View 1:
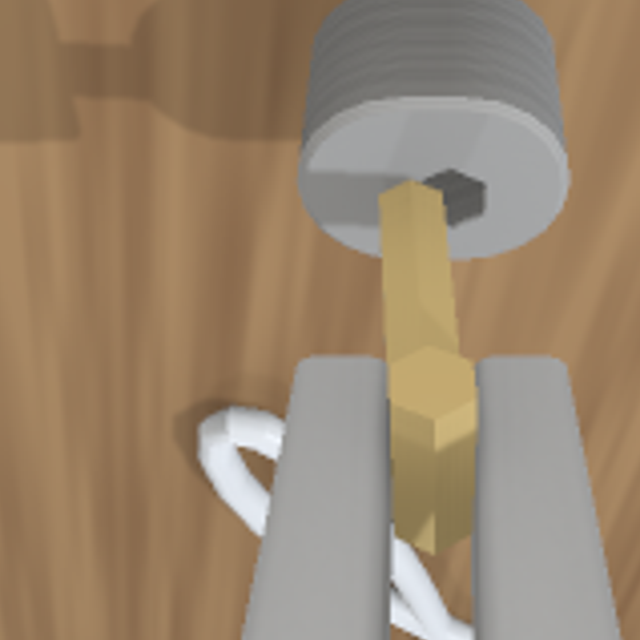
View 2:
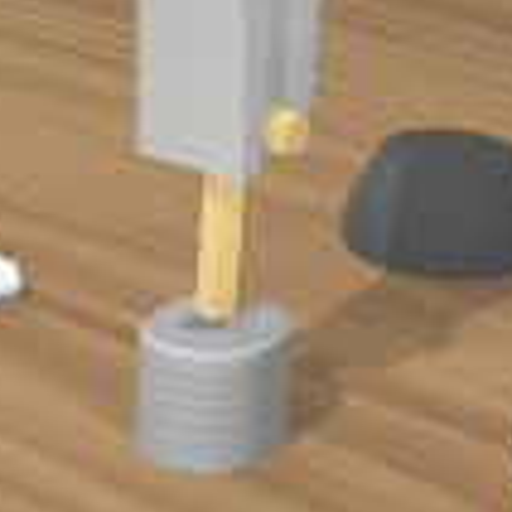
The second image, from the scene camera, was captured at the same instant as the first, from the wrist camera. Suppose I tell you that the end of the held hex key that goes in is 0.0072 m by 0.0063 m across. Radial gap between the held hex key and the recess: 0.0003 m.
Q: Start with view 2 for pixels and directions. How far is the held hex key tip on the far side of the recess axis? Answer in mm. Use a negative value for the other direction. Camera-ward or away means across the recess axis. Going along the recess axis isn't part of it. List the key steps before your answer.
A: View 2: leading end at (214, 312), recess at (203, 322)
View 1: leading end at (410, 204), recess at (449, 199)
Let g be the gap along the axis, d the offset away from view 2's camera, and s the offset to the right in view 2
s ≈ 1.7 mm
In view 2 it looks 1.7 mm out along the axis: 0.92 g + 0.39 d = 1.7
In view 1 it looks -3.9 mm across the axis (right is positive): -0.87 d - 0.49 s = -3.9
Solving: g = 0.4 mm, d = 3.5 mm
Answer: 3.5
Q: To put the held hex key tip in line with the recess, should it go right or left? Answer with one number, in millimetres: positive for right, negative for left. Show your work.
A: Leading end at (214, 312), recess at (203, 322)
Gap along the axis ≈ 0.4 mm
Pushed straight in, it lands at (214, 314)
Its miss has a component of 10.6 px right
Scale that way ≈ 6.23 px/mm
Offset = 10.6 / 6.23 = 1.7 mm
Answer: -1.7
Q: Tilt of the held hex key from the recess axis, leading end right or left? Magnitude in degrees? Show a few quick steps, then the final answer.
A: Leading end at (214, 312)
20 mm back along its center line: (223, 200)
If it were straight, that would be at (221, 196)
The difference has a component of 2.3 px right
At about 6.32 px/mm, that's 2.3 / 6.32 = 0.4 mm
Its back end leans asin(0.4 / 20) = 1° that way, so its leading end points left
Answer: 1° left
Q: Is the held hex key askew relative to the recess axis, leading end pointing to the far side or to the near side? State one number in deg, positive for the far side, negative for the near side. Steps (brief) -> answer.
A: If it were straight, the held hex key would be seen about 67° from end-on
It's seen about 63° from end-on
Its back end leans 67 - 63 = 4° to the near side, so its leading end points to the far side
Answer: 4
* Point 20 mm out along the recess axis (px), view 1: (452, 354)
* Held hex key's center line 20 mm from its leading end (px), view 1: (421, 350)
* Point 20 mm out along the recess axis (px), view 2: (209, 205)
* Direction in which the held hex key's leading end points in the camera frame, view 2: [-0.06, 0.91, 0.41]
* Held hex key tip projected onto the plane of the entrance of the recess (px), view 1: (410, 202)
